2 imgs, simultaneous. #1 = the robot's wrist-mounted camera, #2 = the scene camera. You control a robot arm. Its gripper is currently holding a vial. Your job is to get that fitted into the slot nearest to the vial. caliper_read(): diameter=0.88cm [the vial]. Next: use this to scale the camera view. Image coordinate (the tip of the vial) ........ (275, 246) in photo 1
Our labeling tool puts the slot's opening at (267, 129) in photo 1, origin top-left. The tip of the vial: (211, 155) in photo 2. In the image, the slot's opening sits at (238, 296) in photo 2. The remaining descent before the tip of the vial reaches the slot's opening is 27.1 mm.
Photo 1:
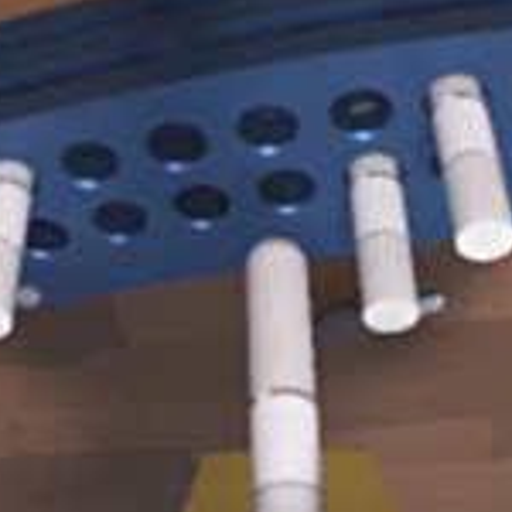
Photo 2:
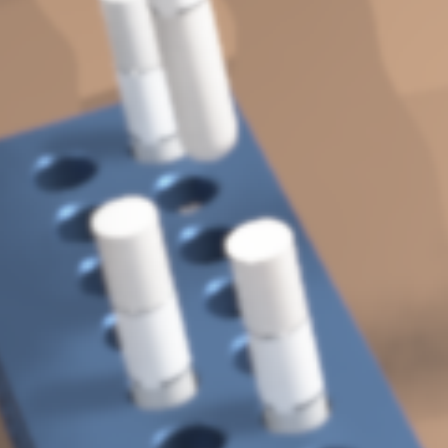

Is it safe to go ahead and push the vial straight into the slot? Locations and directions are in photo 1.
Yes. It's lined up and straight, so guide it straight in.
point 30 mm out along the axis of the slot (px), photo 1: (273, 263)
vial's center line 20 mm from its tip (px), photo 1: (280, 354)
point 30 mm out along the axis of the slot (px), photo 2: (203, 138)
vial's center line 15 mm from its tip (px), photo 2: (192, 73)
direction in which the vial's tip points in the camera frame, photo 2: [0.06, 0.85, 0.53]
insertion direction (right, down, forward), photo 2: [0.05, 0.85, 0.52]
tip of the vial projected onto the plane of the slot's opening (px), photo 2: (241, 296)
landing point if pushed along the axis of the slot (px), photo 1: (270, 126)
